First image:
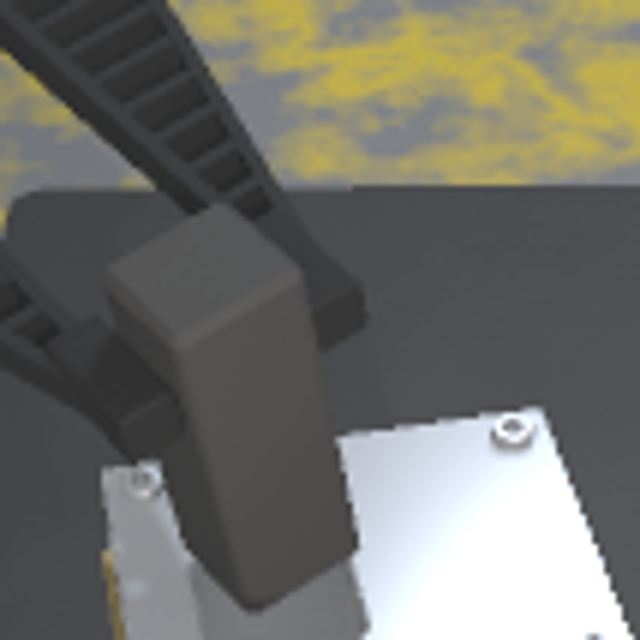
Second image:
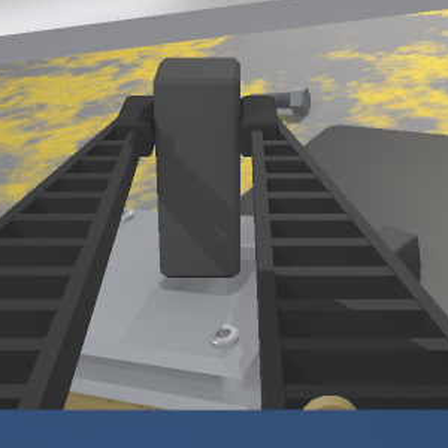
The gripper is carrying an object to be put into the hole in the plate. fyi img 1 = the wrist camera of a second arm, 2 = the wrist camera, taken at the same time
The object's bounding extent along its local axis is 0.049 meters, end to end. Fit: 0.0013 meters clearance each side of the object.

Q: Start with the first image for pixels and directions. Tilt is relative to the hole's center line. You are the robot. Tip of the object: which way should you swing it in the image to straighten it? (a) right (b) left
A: b
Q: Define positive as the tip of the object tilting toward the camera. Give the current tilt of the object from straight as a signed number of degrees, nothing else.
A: -5
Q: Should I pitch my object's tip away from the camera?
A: No.
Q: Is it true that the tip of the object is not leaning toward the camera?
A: Yes
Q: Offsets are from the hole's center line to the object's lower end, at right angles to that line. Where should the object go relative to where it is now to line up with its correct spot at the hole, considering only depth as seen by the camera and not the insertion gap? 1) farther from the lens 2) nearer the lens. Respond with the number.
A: 2
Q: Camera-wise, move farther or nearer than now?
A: Nearer
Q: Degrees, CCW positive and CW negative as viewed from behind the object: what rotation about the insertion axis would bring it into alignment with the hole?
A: -23°
